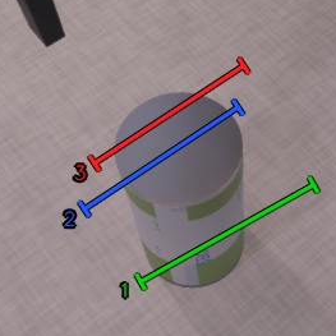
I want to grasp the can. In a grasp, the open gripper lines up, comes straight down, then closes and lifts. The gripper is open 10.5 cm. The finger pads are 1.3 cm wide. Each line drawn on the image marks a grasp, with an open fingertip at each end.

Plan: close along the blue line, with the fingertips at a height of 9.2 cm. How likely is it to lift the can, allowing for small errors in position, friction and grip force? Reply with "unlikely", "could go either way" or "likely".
likely
